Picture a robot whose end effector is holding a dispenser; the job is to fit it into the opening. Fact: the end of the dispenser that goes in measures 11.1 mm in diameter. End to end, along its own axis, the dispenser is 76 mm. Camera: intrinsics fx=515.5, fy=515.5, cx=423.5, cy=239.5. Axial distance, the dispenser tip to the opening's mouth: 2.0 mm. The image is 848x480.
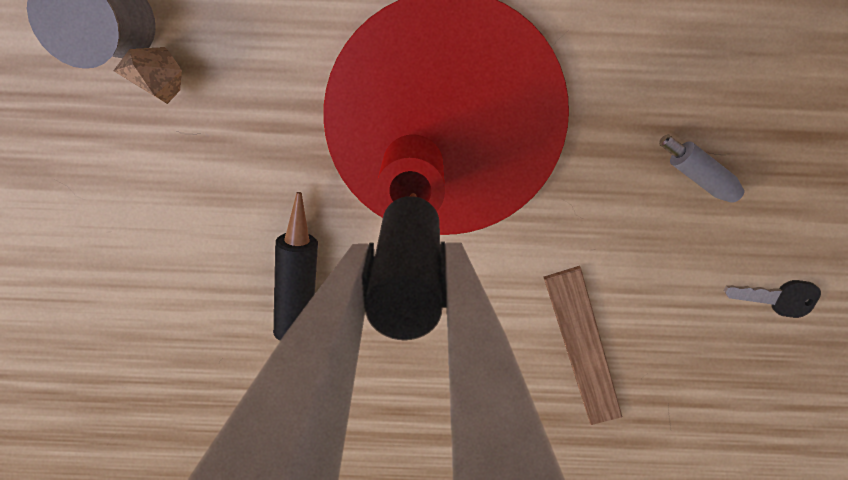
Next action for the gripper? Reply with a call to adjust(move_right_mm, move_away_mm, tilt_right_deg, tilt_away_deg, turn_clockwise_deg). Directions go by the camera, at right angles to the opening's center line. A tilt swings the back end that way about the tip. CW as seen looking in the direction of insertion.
adjust(-1.2, -1.0, 0, 0, 0)

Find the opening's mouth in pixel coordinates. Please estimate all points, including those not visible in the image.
(410, 191)

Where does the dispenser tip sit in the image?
(413, 195)

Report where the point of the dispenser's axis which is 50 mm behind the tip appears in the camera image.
(407, 260)

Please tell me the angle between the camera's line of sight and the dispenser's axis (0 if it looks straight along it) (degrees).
22°

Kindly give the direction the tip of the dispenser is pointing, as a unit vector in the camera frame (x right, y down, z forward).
[0.01, -0.45, 0.90]
